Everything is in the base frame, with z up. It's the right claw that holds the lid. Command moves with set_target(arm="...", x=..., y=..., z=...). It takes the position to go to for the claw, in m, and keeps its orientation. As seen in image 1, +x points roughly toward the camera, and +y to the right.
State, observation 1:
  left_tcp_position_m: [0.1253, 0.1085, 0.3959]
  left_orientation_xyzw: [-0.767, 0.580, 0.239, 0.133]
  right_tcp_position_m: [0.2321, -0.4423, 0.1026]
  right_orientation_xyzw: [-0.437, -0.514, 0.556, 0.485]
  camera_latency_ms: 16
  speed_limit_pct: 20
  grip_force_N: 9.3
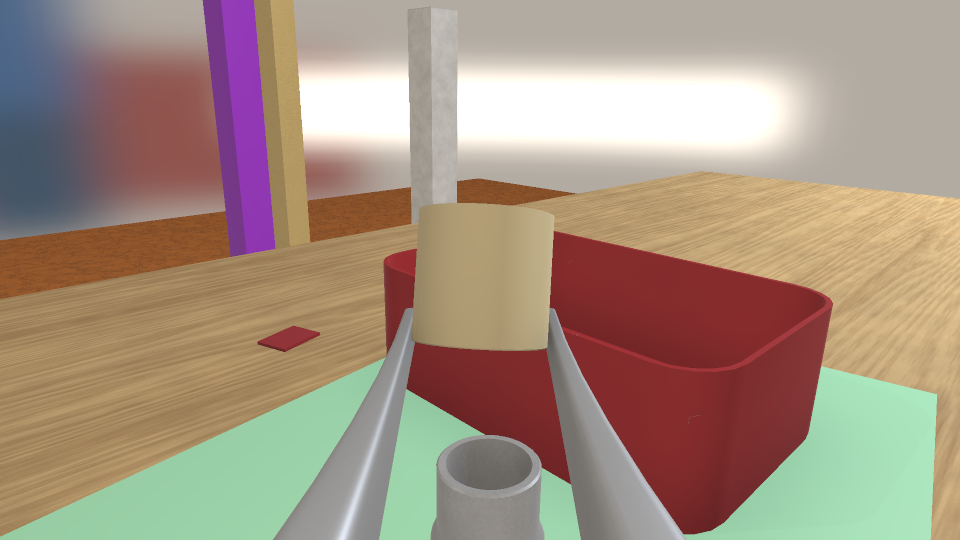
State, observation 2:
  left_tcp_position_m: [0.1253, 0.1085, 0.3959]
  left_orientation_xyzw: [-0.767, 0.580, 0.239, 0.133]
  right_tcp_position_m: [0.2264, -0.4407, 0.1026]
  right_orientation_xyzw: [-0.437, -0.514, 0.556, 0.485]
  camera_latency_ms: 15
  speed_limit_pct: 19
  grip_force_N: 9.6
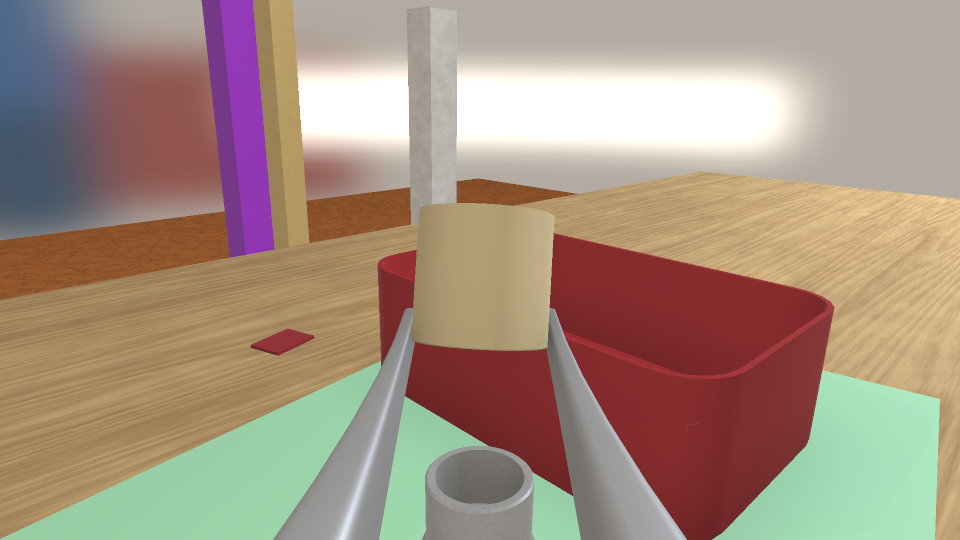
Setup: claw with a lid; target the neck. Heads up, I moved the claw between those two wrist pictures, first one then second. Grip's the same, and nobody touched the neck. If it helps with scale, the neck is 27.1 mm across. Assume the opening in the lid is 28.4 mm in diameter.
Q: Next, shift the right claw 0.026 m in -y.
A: set_target(arm="right", x=0.2264, y=-0.4667, z=0.1026)
